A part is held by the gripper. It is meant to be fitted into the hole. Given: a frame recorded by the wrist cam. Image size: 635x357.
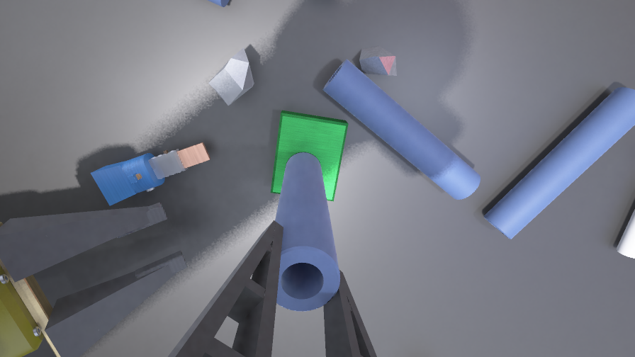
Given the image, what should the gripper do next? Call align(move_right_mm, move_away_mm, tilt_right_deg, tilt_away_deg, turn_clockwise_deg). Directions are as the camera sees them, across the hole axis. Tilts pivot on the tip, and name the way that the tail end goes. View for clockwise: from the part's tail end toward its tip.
align(0.0, 0.0, 0, 0, 0)
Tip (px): [303, 169]
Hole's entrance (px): [303, 169]
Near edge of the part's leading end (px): [303, 152]
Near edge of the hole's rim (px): [303, 151]
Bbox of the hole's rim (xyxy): [285, 151, 321, 186]
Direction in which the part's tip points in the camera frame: [-0.04, -0.30, 0.95]
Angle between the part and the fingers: 0°
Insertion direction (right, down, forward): [-0.04, -0.30, 0.95]
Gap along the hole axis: 1.0 mm
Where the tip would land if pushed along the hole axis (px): [303, 169]
